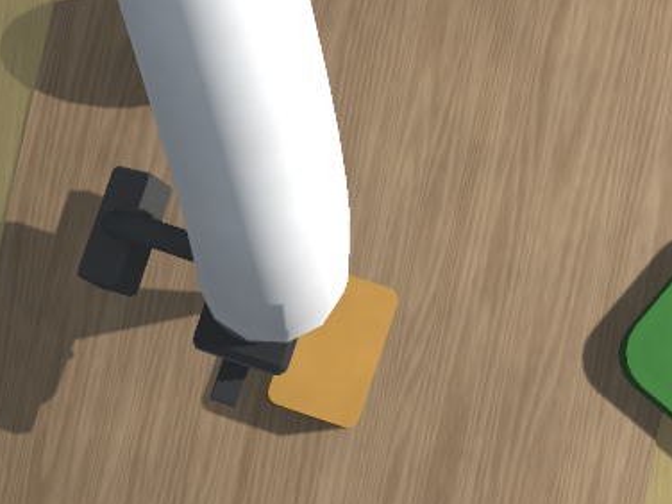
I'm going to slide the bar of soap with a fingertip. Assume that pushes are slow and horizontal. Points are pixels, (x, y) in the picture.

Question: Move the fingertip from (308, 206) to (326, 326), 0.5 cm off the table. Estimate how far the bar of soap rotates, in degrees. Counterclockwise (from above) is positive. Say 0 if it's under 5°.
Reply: 0
